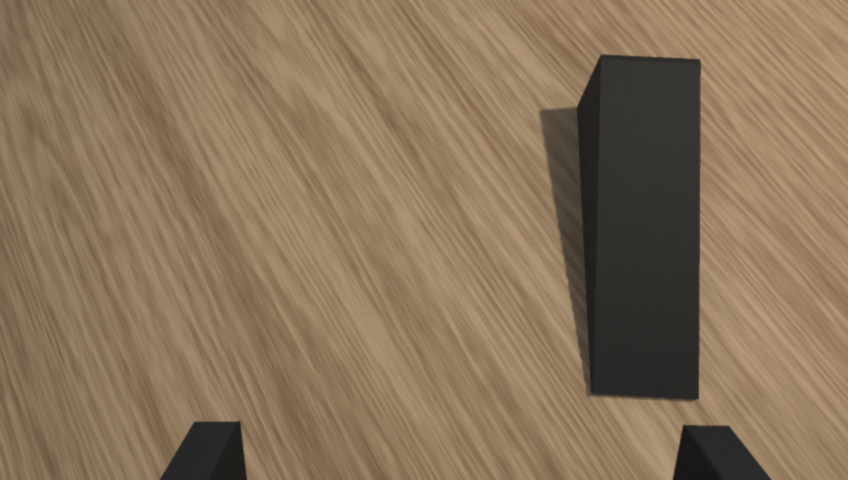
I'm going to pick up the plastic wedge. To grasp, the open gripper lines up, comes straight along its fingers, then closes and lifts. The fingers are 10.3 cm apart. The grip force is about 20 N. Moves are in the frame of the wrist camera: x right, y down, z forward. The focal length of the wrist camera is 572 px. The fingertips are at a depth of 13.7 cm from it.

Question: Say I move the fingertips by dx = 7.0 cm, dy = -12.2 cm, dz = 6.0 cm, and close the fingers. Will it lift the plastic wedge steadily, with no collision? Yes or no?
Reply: No
